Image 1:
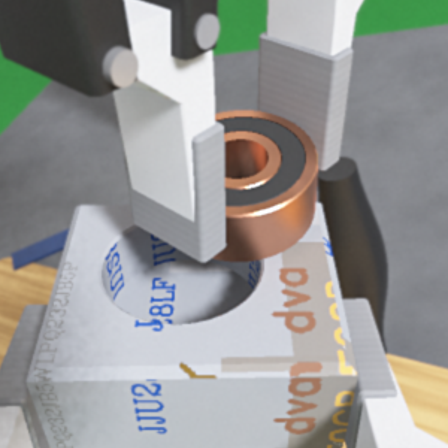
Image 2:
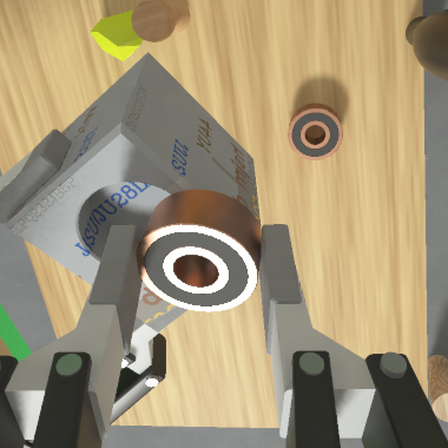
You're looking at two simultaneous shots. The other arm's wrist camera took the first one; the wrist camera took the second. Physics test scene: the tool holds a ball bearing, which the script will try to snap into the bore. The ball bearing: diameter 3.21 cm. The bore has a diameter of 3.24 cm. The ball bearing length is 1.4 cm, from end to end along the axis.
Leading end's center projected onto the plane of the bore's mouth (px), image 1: (242, 215)
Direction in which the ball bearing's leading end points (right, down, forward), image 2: [0.15, -0.58, 0.80]
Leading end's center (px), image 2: (205, 235)
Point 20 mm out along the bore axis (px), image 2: (123, 281)
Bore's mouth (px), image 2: (135, 230)
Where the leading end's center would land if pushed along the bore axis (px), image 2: (205, 228)
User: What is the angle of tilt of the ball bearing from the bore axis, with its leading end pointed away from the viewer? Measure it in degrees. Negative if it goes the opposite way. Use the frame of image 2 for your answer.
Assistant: -4
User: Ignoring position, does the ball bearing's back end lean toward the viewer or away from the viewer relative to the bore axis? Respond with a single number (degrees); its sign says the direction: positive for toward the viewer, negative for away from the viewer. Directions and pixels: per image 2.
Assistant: -4
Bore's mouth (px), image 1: (181, 263)
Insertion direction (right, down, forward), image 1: [0.00, 0.75, 0.66]
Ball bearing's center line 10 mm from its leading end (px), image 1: (239, 171)
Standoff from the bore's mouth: 2.8 mm
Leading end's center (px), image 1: (242, 205)
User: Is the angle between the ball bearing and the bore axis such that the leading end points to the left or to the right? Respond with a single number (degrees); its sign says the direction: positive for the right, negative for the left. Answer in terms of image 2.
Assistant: 9
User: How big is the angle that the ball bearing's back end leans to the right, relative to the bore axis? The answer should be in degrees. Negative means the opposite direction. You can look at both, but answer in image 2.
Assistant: -9
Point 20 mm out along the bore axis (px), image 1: (175, 181)
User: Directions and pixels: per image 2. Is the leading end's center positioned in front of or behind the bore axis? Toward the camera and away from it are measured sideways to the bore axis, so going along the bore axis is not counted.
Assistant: In front
